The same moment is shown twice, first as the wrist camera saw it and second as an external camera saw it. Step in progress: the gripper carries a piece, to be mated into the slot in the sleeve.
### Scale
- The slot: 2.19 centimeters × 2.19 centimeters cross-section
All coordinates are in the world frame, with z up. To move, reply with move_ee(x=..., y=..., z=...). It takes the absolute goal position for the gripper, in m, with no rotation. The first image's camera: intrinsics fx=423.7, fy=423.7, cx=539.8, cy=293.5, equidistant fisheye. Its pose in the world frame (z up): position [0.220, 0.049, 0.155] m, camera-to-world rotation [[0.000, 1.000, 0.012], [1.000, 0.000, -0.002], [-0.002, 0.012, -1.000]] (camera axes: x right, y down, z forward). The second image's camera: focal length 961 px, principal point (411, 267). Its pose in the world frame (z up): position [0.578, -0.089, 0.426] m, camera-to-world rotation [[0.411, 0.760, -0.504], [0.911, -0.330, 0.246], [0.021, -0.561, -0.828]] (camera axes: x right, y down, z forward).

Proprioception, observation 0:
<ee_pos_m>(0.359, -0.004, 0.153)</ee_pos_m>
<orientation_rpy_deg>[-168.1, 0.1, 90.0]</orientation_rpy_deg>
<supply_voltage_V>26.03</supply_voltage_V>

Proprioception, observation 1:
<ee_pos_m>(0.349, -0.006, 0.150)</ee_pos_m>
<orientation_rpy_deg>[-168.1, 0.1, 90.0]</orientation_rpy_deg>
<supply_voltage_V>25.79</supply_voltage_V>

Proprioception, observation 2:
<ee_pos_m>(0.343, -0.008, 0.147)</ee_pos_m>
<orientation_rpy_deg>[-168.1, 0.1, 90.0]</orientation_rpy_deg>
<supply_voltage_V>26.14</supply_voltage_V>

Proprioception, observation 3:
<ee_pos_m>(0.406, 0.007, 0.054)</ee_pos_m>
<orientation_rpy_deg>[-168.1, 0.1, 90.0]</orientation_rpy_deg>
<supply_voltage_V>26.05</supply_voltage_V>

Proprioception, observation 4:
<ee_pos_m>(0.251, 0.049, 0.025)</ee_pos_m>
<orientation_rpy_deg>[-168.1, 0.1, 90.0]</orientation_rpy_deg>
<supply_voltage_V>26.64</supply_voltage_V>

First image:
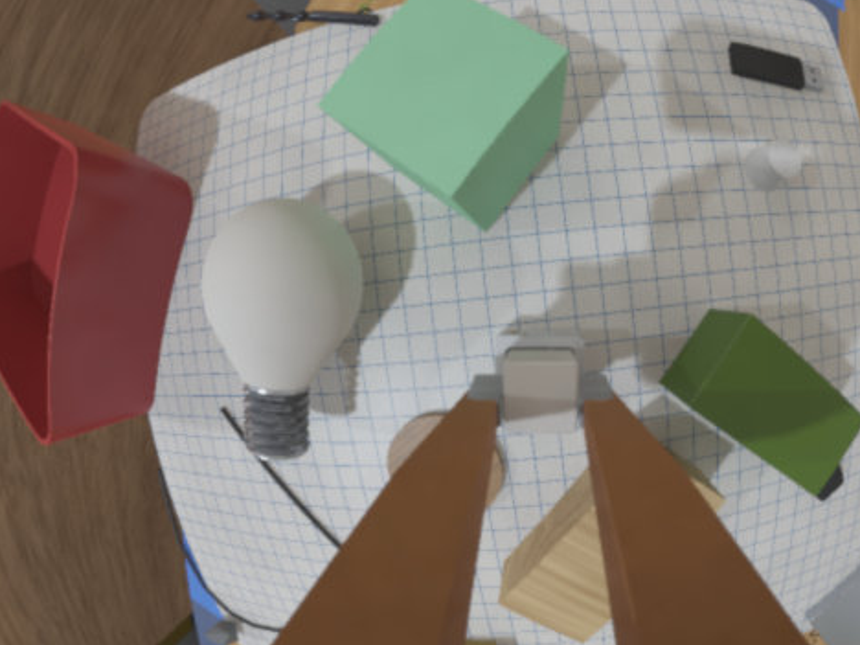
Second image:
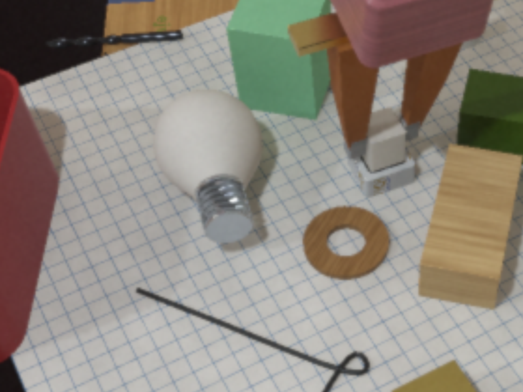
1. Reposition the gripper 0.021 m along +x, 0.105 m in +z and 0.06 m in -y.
move_ee(x=0.272, y=-0.011, z=0.130)
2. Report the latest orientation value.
[-168.1, 0.1, 90.0]
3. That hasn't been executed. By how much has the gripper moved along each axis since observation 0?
(-0.108, 0.053, -0.128)
